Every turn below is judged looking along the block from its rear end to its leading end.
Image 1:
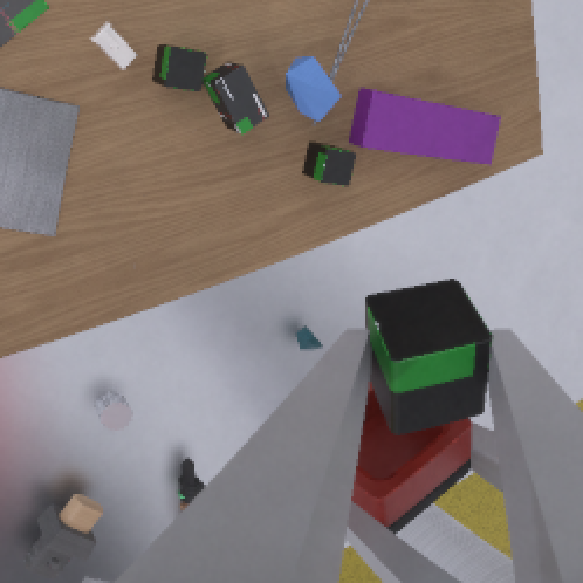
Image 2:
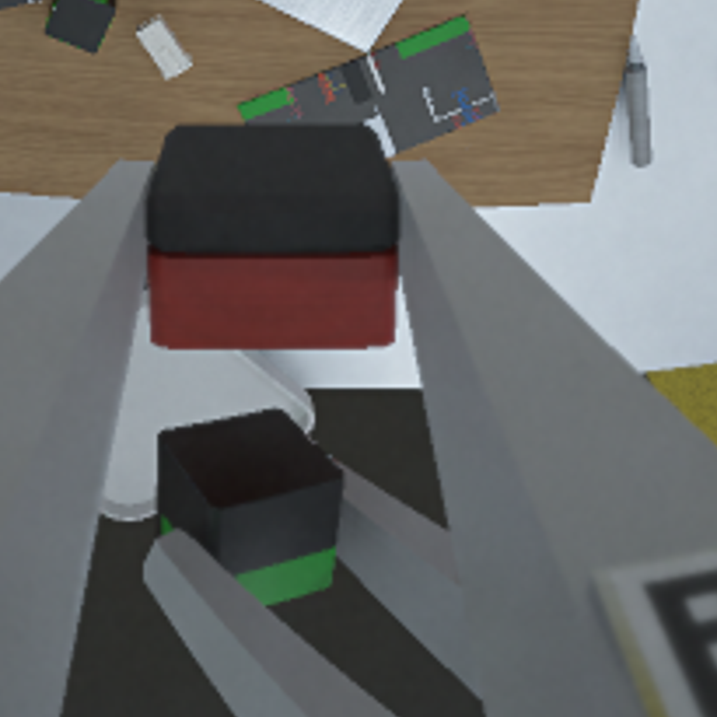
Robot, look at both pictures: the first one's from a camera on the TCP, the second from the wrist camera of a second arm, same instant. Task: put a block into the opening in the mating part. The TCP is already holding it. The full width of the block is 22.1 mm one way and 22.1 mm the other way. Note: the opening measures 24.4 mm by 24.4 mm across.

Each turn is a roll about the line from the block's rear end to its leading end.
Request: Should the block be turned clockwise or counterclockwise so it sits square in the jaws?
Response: Clockwise
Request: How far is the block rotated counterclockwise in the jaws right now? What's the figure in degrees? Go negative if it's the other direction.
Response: 19.2
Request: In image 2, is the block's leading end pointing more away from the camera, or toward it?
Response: Toward
